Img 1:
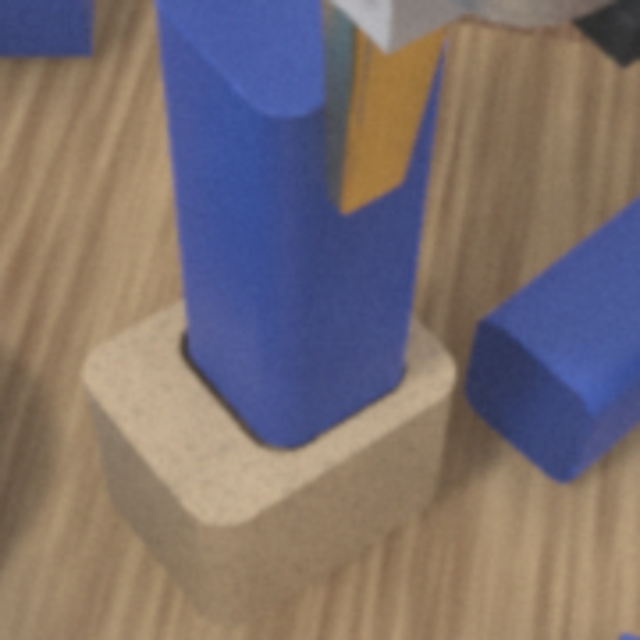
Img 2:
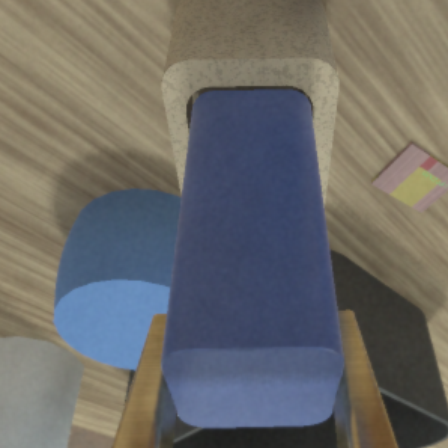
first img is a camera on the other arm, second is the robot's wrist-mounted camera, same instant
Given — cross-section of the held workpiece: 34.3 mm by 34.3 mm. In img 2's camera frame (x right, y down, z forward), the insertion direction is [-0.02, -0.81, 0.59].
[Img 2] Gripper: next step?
It's lined up and straight, so slide it straight in.

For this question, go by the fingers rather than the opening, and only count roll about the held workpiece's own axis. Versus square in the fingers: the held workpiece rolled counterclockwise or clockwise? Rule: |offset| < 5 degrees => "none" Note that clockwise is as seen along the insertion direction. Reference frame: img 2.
none
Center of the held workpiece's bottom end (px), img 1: (296, 356)
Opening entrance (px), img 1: (293, 356)
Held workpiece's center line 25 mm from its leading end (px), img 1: (297, 273)
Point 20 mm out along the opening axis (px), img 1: (293, 290)
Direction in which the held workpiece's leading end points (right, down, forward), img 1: [-0.07, 0.42, 0.90]
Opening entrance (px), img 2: (250, 144)
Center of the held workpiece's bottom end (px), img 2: (252, 143)
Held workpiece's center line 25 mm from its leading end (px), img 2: (253, 198)
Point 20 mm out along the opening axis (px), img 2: (251, 187)
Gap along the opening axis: 0.2 mm
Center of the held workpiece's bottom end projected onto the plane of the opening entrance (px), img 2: (252, 143)
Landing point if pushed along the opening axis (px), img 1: (296, 357)
